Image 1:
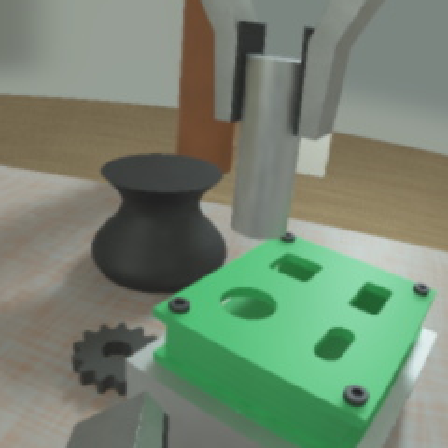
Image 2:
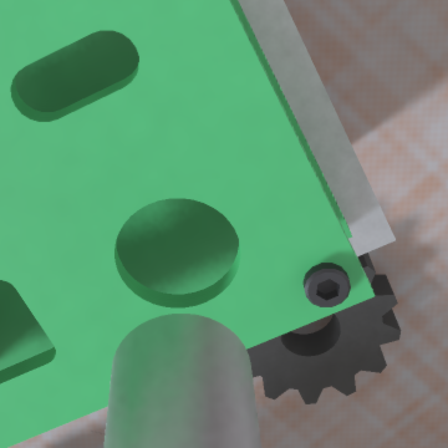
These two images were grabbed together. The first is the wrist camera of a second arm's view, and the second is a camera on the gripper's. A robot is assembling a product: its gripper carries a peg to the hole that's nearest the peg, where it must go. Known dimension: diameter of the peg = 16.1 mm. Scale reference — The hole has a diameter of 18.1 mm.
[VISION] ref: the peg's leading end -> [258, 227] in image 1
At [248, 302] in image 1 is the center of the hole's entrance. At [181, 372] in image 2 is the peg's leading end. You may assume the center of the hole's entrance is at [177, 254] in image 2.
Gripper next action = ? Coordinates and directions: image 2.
It's lined up and straight, so push it straight in.
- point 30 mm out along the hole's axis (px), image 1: [261, 214]
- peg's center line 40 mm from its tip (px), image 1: [275, 86]
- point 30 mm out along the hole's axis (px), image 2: [178, 395]
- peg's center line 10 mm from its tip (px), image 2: [182, 434]
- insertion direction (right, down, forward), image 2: [0.00, -0.37, 0.93]
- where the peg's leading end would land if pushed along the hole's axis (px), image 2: [180, 254]
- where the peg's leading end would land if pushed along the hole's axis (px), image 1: [247, 303]
